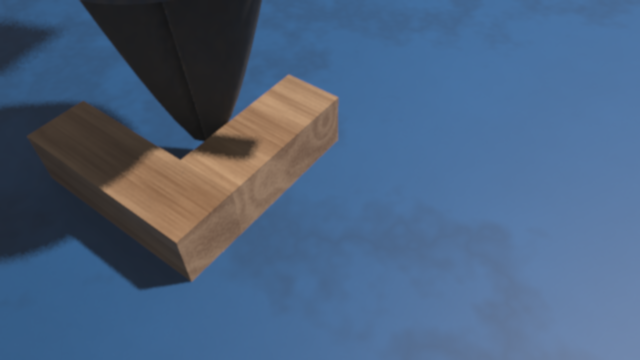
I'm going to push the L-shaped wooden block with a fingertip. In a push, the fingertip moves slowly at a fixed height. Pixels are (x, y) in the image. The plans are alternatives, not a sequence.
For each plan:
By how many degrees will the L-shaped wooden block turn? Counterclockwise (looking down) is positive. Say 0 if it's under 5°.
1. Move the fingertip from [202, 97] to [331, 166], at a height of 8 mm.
-42
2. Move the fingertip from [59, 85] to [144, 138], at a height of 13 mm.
0
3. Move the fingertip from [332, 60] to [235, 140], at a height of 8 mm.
0
